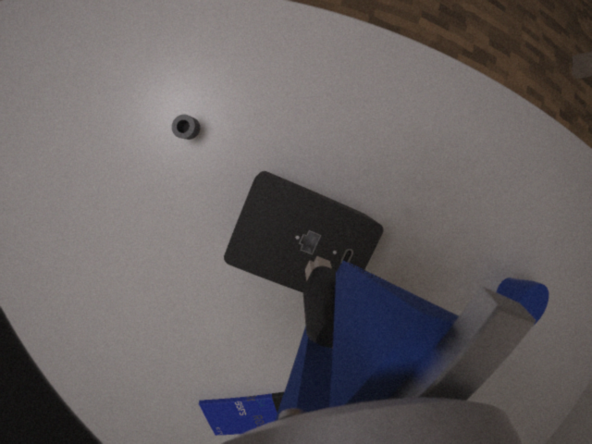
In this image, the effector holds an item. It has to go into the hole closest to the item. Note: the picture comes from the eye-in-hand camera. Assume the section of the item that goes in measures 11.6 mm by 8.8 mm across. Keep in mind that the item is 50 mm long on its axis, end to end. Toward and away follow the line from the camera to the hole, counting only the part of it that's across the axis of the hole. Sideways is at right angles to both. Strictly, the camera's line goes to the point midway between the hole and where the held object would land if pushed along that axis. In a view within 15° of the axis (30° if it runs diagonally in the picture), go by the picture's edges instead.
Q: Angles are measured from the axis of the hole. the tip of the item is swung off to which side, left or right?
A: right
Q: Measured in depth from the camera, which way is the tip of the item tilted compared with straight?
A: Toward the camera
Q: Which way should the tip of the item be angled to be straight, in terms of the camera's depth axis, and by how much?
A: Away from the camera, 4°
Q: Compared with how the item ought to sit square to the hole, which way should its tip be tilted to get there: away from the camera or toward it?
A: Away from the camera
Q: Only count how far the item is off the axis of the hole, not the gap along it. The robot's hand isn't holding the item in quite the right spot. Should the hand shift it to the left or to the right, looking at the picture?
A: It should shift it to the right.
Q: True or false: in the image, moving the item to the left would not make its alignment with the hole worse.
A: False
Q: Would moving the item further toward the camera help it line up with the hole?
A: Yes
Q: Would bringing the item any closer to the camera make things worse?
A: No
